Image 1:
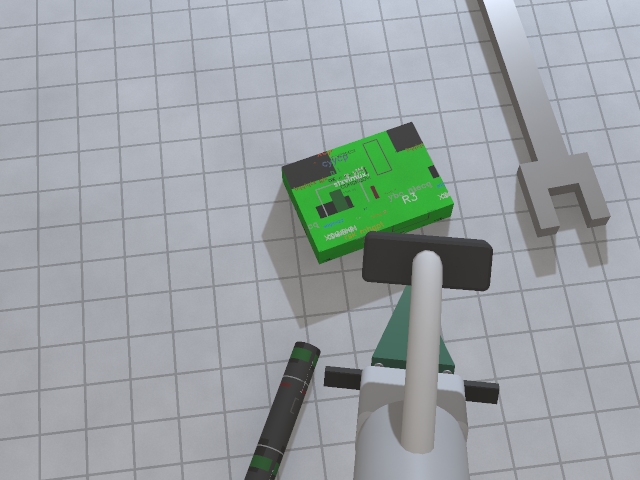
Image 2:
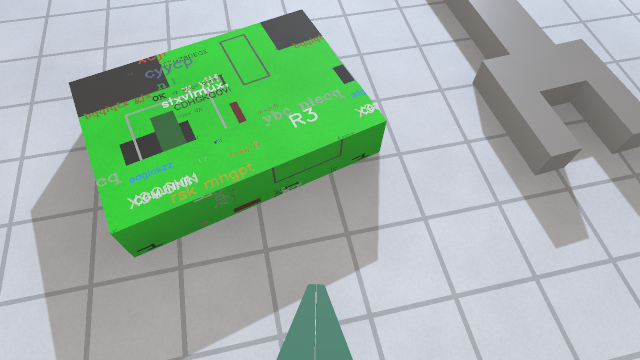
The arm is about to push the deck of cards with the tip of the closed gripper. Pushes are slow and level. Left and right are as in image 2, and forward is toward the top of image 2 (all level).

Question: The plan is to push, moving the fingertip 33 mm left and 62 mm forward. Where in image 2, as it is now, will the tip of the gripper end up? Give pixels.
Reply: (226, 121)

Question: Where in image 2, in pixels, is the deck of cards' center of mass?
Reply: (228, 118)

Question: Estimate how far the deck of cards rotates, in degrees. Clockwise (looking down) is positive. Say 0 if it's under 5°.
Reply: 0
